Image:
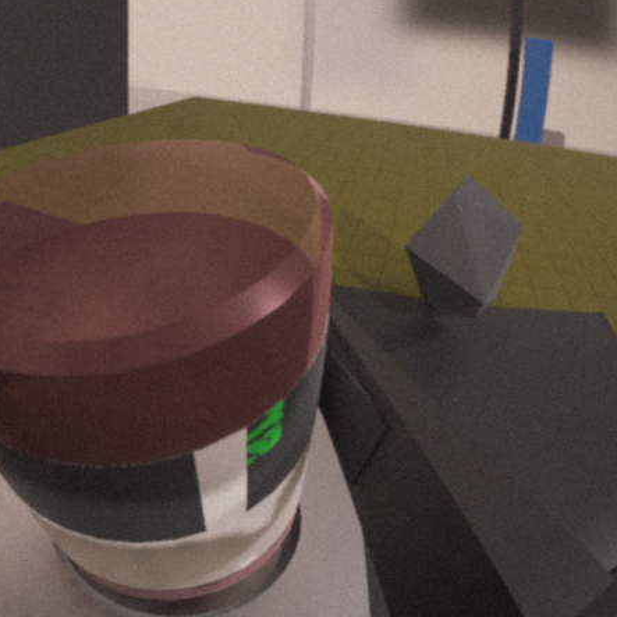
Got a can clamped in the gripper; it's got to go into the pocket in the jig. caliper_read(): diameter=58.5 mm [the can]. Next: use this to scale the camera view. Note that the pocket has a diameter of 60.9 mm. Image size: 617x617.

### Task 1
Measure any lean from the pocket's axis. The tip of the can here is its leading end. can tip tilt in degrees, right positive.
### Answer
9

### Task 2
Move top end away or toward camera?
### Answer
away

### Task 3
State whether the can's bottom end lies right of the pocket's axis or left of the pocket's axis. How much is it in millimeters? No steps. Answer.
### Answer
Left, 1.6 mm

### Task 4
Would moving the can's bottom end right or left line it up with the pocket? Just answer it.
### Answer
Right

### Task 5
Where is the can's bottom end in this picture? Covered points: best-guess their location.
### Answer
[173, 494]

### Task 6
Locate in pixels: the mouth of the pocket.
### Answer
[177, 513]

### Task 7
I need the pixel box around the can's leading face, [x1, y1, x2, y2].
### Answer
[62, 414, 288, 593]

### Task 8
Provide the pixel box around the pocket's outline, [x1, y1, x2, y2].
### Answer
[58, 429, 293, 614]

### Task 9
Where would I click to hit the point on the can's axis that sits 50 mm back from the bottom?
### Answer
[140, 366]

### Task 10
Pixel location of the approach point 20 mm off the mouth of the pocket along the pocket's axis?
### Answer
[182, 479]

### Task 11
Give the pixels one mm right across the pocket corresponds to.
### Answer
3.9

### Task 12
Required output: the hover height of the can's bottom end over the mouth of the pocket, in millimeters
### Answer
11.8 mm

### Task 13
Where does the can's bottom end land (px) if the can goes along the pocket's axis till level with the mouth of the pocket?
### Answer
[171, 513]

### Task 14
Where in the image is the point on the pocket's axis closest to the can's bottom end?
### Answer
[180, 494]

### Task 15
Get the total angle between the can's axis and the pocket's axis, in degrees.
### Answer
9°
